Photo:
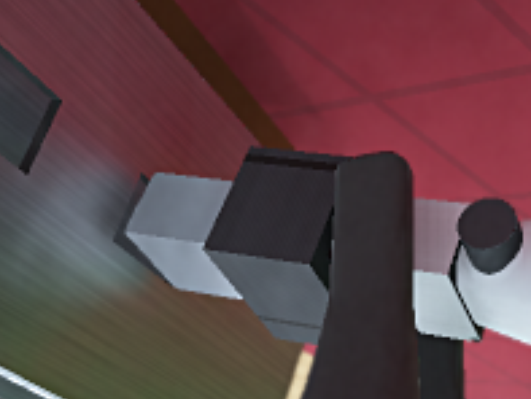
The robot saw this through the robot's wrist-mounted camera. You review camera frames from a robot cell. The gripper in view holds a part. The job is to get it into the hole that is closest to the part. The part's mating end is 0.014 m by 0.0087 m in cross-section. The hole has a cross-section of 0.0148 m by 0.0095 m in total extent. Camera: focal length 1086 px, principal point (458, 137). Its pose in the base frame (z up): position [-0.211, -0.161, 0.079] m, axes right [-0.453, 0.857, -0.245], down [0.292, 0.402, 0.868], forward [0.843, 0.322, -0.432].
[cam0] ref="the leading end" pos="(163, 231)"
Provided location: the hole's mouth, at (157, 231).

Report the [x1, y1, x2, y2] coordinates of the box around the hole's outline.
[112, 172, 196, 286]

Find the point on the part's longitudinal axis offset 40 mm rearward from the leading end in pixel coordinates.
(458, 273)

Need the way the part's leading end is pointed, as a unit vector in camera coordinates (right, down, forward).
[-0.93, -0.09, 0.35]

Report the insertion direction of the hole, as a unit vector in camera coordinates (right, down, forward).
[-0.93, -0.09, 0.35]

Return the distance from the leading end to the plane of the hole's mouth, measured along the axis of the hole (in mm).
2.1 mm

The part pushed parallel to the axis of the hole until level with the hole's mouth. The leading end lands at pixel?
(149, 229)

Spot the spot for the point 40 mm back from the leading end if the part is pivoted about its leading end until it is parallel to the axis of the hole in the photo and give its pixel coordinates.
(458, 273)

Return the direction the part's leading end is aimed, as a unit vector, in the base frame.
[0.69, -0.72, 0.00]

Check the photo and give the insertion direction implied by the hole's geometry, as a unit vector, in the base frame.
[0.69, -0.72, 0.00]

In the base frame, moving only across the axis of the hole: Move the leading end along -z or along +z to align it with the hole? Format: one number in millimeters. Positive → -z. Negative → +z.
0.5

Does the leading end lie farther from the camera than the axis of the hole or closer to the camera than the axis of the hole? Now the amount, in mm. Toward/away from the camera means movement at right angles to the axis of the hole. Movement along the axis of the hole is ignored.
closer, 1.8 mm

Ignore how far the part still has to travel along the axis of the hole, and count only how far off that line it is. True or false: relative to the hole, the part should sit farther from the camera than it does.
True

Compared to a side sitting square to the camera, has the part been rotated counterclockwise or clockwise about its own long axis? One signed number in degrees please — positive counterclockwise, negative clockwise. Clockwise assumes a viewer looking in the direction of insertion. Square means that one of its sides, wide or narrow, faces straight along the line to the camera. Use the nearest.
-27

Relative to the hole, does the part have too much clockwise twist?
Yes.

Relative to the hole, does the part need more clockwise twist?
No.

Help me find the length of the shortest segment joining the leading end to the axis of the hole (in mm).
1.8 mm
